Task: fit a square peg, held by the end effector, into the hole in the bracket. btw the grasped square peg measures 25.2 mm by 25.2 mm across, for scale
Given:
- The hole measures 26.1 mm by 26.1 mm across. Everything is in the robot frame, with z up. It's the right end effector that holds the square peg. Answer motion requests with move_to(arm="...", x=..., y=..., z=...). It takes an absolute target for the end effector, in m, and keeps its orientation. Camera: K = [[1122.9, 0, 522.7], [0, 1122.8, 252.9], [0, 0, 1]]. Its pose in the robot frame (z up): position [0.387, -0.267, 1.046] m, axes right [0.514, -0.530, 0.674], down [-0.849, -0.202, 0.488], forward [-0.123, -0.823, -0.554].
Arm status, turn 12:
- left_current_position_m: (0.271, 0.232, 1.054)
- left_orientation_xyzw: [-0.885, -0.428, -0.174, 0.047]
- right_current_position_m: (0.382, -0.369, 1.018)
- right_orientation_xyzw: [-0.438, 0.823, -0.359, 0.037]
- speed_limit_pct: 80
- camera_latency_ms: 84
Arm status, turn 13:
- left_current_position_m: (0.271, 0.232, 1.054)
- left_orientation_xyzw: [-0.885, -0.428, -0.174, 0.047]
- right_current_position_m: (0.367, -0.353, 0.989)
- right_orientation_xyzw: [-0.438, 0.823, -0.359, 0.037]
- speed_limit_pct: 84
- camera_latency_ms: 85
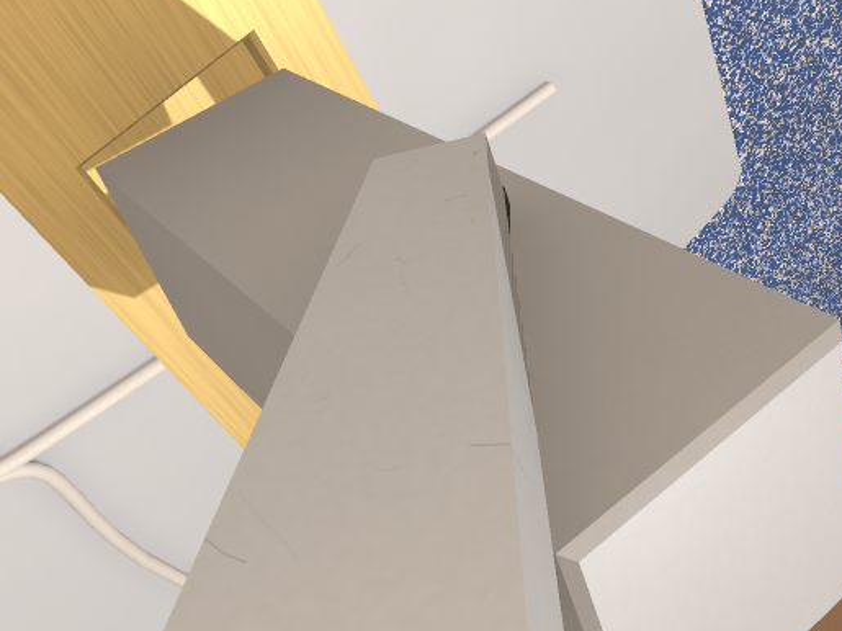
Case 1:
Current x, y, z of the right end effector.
(0.367, -0.353, 0.989)
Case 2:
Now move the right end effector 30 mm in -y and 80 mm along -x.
move_to(arm="right", x=0.287, y=-0.383, z=0.989)
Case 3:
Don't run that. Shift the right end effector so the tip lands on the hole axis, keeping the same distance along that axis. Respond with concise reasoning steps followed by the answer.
Now at (0.367, -0.353, 0.989)
Move by (0.001, -0.003, 0.000)
x: 0.367 + 0.001 = 0.368
y: -0.353 - 0.003 = -0.356
z: 0.989 + 0.000 = 0.989
Final answer: move_to(arm="right", x=0.368, y=-0.356, z=0.989)
